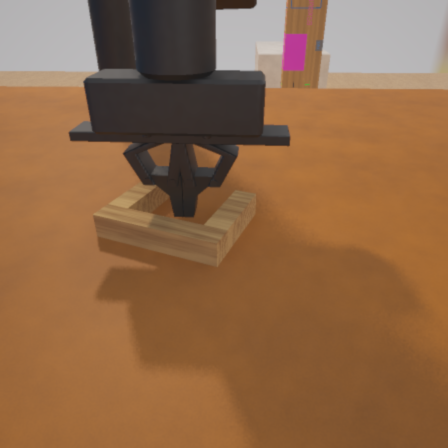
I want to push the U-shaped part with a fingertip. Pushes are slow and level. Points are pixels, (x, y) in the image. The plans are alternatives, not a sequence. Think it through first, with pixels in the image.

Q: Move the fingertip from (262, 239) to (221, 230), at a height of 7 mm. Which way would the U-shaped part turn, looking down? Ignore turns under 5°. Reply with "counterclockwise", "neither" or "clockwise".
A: Center of mass: (173, 219)
Looking along the push, its line passes 1 mm right of the center of mass.
That leaves almost no lever to turn it.
Answer: neither

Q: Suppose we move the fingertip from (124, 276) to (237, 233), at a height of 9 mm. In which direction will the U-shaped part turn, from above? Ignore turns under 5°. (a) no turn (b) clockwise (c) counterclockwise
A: Center of mass: (173, 219)
Looking along the push, its line passes 39 mm right of the center of mass.
Pushing on the right turns it counterclockwise.
Answer: c

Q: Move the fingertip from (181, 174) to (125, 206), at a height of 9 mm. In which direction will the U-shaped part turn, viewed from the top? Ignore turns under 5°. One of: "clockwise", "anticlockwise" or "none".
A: Center of mass: (173, 219)
Looking along the push, its line passes 37 mm right of the center of mass.
Pushing on the right turns it counterclockwise.
Answer: anticlockwise

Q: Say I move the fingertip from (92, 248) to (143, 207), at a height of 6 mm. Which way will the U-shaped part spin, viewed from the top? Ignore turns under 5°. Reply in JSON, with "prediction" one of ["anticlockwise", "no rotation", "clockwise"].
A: Center of mass: (173, 219)
Looking along the push, its line passes 29 mm left of the center of mass.
Pushing on the left turns it clockwise.
Answer: {"prediction": "clockwise"}

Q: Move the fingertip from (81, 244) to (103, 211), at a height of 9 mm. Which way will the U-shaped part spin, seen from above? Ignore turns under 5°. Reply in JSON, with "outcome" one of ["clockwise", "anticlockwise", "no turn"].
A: Center of mass: (173, 219)
Looking along the push, its line passes 48 mm left of the center of mass.
Pushing on the left turns it clockwise.
Answer: {"outcome": "clockwise"}

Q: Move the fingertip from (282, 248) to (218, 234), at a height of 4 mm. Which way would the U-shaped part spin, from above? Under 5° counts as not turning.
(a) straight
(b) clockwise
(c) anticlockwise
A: Center of mass: (173, 219)
The line of the push goes through the center of mass.
That leaves almost no lever to turn it.
Answer: a
